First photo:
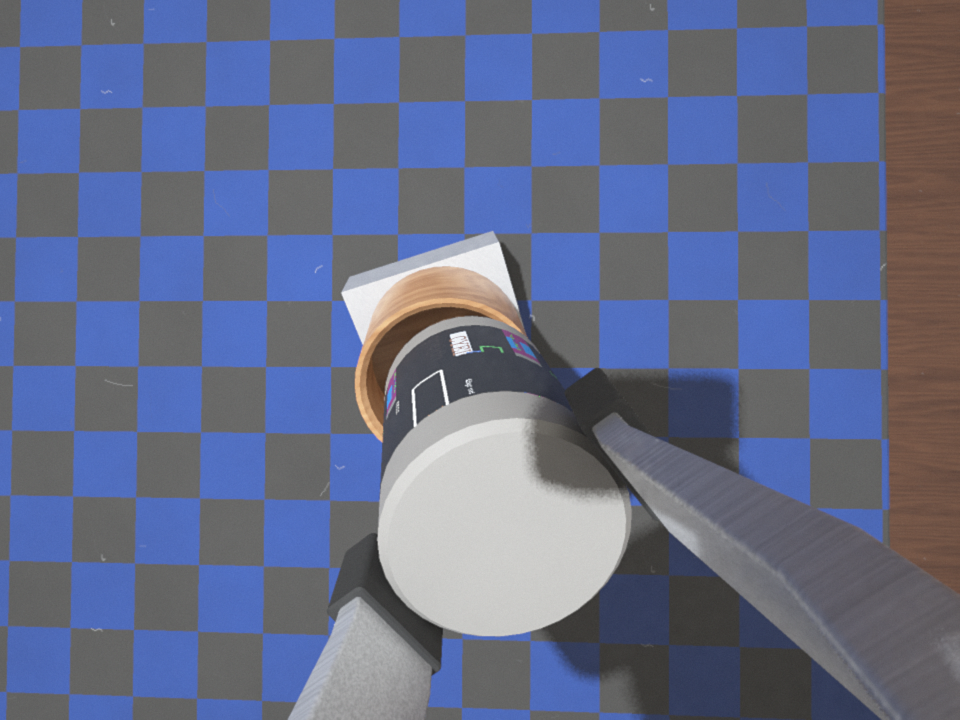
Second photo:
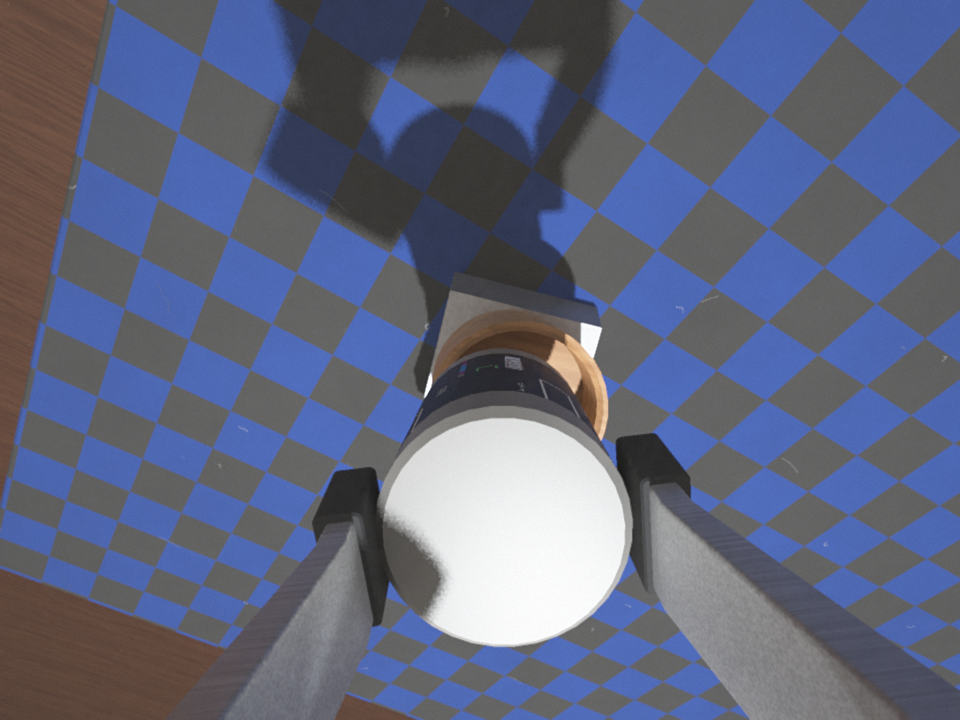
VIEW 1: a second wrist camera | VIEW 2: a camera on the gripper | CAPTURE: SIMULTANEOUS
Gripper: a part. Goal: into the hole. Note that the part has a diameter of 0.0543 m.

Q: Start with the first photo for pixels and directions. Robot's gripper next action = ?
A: Swing the part's tail end 3° left, pivoting on its leading end. Shift the part 7 mm left and 4 mm away from the camera. Then guide it straight in.
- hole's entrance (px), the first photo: (448, 386)
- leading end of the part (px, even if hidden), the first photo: (468, 393)
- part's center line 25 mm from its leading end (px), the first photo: (477, 427)
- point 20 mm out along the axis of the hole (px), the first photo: (449, 412)
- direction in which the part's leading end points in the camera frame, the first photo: [-0.13, -0.34, 0.93]
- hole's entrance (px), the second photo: (518, 411)
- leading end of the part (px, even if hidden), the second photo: (500, 427)
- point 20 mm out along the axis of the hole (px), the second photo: (524, 426)
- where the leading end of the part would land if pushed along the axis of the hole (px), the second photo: (496, 414)
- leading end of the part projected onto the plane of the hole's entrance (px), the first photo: (465, 373)
